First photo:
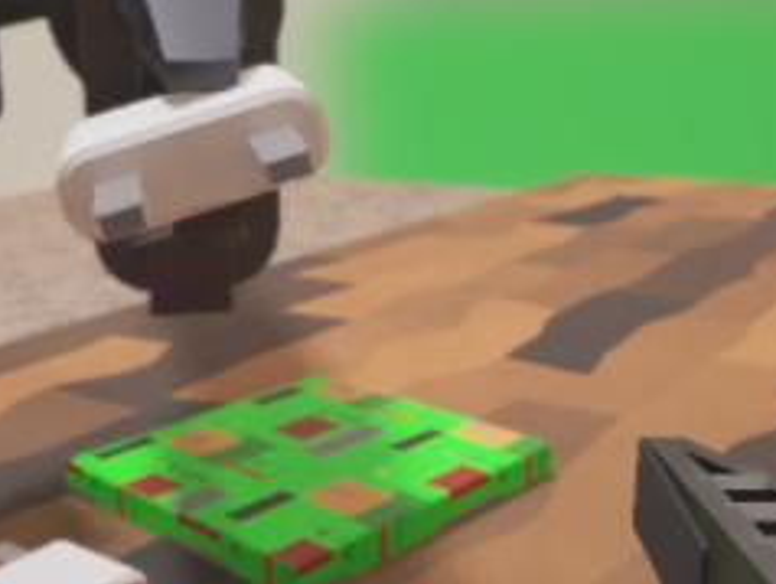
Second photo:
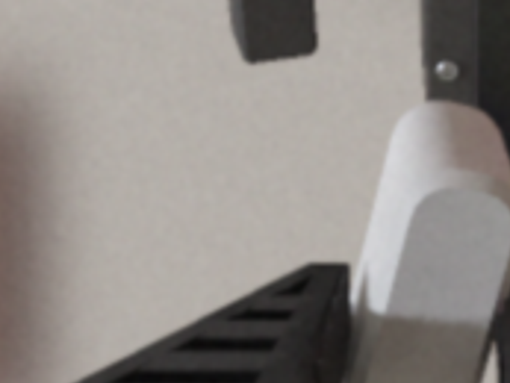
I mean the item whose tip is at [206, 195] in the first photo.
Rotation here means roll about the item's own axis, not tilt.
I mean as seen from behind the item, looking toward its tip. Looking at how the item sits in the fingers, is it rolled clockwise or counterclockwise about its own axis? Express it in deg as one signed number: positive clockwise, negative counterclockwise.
15
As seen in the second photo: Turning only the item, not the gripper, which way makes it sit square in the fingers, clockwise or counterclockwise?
Counterclockwise
